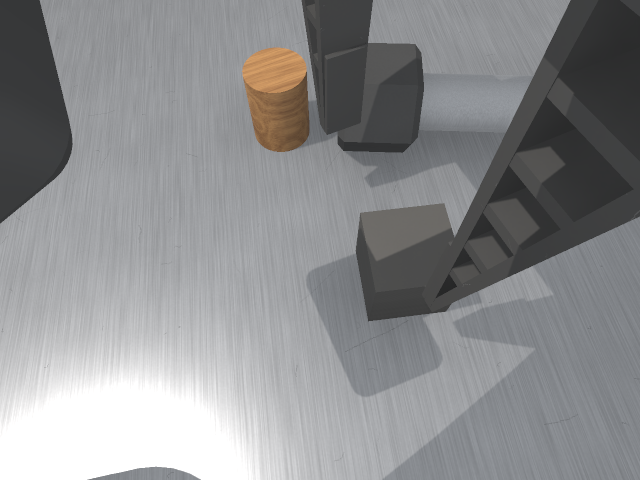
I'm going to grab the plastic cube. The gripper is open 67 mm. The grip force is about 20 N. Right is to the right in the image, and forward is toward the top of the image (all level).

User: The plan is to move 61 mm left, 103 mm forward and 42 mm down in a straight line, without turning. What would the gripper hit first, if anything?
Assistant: The cylinder
